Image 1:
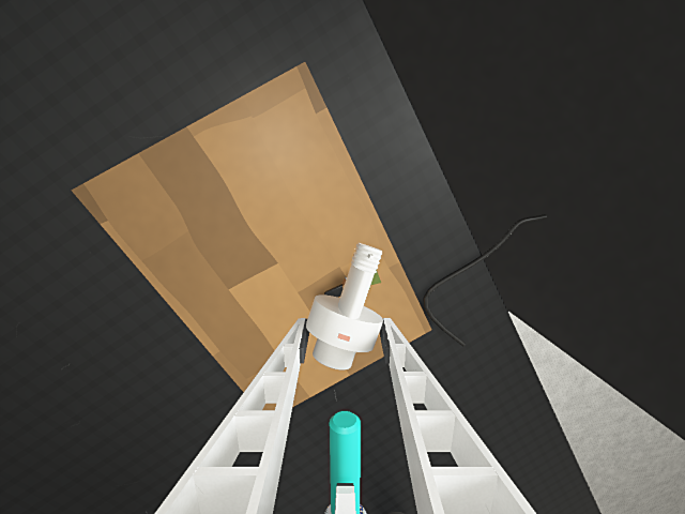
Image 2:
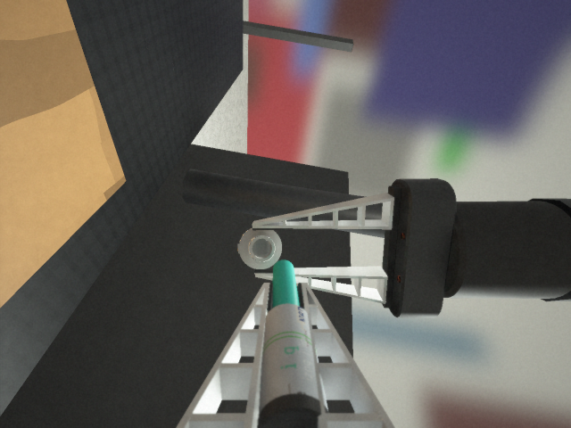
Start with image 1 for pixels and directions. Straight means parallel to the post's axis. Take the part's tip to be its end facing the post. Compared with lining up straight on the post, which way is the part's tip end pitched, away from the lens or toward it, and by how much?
Toward the lens, 8°
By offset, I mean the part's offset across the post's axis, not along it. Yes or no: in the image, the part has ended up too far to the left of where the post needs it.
Yes
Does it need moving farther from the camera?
No.
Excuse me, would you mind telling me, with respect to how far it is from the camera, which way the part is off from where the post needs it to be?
Too far from the camera
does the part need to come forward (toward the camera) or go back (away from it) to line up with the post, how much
forward, 15.3 mm
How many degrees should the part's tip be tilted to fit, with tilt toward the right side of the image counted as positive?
19°
